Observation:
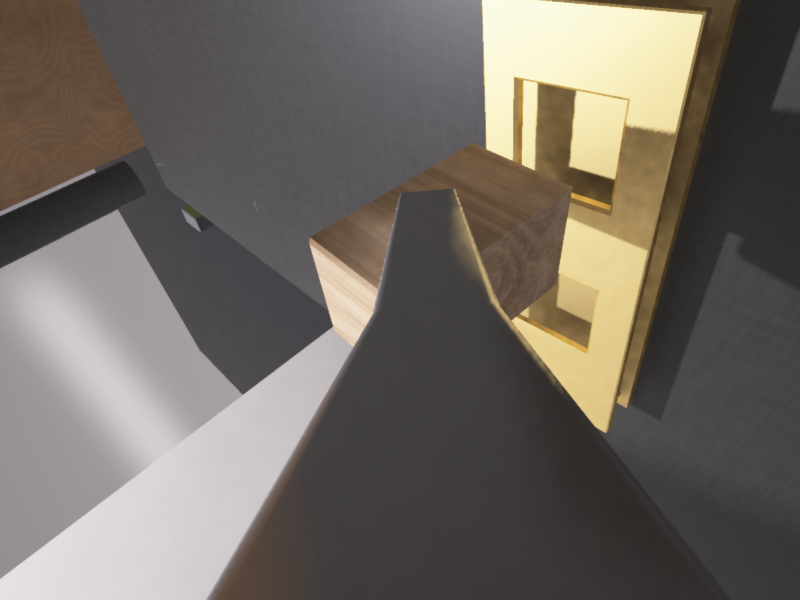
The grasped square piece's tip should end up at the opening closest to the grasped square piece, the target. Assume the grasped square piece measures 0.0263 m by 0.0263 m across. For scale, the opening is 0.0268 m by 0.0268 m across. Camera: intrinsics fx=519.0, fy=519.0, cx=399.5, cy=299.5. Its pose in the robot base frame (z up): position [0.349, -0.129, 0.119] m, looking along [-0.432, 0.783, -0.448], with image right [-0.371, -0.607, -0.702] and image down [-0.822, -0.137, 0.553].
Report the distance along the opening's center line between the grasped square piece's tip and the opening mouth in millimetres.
19.9 mm

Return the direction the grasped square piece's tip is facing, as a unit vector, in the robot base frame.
[-0.02, -0.06, -1.00]

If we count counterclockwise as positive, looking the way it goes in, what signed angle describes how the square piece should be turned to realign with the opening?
4°

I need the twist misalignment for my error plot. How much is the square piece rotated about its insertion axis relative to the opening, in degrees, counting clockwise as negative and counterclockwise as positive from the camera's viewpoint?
-4°

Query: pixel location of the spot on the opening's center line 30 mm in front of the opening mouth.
(482, 206)

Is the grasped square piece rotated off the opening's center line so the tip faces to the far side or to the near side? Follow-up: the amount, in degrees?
Near side, 3 degrees

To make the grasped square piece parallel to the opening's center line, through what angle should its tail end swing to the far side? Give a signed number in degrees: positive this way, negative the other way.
-3

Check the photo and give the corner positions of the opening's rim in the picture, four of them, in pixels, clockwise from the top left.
(516, 80), (625, 102), (608, 212), (515, 181)

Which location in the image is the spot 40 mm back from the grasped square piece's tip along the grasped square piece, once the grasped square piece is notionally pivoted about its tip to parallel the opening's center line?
(392, 312)

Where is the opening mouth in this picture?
(562, 147)

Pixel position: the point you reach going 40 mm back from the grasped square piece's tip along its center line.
(383, 306)

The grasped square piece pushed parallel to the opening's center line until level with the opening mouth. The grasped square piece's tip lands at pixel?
(566, 174)

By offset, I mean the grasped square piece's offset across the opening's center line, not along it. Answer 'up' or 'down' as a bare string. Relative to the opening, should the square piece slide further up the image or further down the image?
up

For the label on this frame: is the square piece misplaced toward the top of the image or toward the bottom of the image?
Bottom

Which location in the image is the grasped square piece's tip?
(517, 213)

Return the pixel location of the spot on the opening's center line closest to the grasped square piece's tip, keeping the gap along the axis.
(511, 185)

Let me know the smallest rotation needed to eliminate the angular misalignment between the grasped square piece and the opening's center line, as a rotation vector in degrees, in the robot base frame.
[4, -1, 0]

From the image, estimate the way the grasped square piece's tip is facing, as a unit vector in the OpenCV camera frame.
[0.75, -0.52, 0.41]

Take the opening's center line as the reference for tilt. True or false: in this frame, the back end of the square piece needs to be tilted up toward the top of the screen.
False

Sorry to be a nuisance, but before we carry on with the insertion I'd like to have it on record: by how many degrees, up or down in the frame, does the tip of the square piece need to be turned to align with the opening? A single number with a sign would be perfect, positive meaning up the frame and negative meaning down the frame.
+3°

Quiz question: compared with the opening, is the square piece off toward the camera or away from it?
Away from it

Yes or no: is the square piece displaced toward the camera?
No

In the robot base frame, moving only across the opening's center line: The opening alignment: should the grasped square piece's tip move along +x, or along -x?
+x
